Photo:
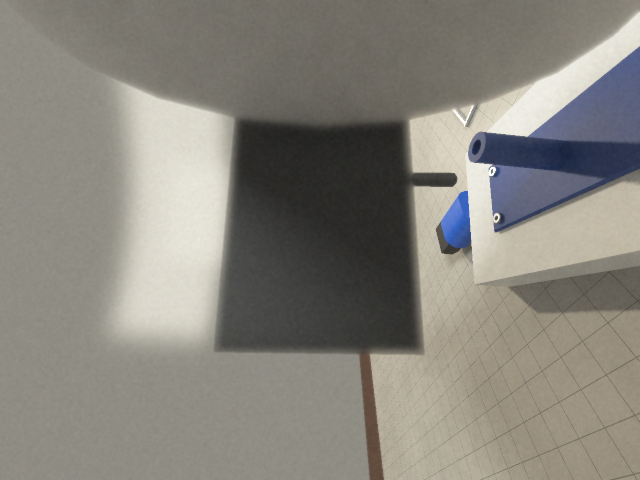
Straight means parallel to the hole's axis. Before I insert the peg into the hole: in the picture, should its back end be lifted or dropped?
Lifted

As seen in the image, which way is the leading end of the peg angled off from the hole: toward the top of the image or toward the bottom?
top

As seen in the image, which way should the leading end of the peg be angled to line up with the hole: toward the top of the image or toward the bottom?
bottom

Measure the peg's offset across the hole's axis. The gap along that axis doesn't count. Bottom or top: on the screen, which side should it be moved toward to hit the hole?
top

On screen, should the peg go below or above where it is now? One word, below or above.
above

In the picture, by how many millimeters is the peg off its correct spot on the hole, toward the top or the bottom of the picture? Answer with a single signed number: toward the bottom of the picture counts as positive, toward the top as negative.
+12.4 mm
